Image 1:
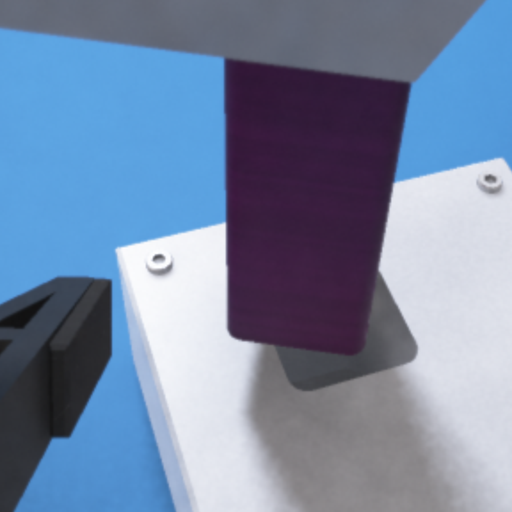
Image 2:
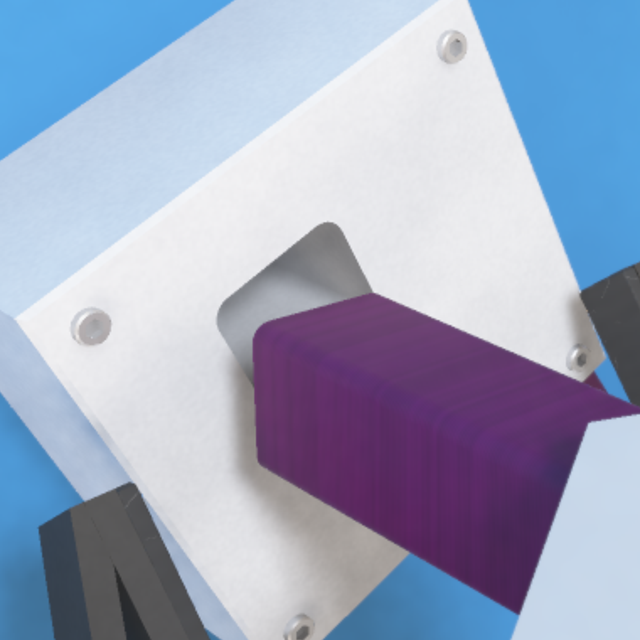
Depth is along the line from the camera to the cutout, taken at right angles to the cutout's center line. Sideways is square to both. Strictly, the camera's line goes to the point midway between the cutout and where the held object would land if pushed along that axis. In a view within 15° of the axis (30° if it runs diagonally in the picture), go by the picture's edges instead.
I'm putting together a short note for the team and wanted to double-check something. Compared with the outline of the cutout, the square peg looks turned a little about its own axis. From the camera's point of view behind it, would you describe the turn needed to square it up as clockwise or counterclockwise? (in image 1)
Counterclockwise
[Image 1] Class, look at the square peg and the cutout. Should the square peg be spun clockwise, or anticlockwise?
anticlockwise
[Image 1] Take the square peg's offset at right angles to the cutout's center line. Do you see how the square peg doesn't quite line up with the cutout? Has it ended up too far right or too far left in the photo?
It's ended up too far left.
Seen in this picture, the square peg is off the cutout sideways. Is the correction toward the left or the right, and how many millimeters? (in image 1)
Toward the right, 5 mm
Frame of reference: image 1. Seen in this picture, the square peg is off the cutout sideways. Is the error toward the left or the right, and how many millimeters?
Toward the left, 5 mm
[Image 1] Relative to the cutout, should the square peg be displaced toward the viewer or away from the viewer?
Away from the viewer
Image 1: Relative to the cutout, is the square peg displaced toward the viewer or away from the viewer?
Toward the viewer
